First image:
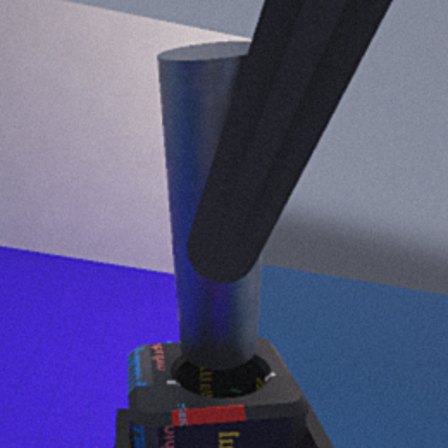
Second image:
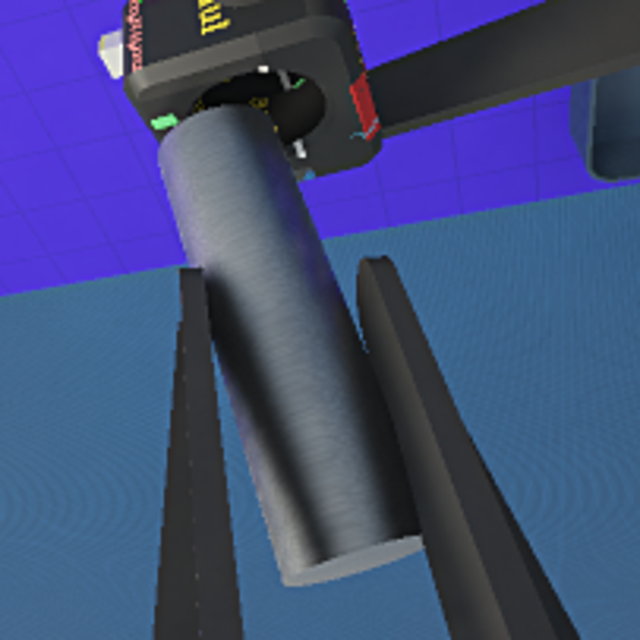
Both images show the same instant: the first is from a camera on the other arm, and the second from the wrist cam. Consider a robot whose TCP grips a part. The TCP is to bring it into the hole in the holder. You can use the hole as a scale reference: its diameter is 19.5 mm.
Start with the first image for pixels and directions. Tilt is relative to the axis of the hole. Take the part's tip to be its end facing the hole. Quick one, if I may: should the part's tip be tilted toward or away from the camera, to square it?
Toward

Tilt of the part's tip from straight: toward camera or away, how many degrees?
Away, 11°

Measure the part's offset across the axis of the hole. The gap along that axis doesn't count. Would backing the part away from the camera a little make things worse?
Yes

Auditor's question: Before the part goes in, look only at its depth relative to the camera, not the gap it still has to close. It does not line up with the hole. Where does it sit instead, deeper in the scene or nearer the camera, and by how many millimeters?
Deeper in the scene, 6.7 mm

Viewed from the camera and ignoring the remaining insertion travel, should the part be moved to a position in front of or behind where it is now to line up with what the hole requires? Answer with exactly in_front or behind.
in_front
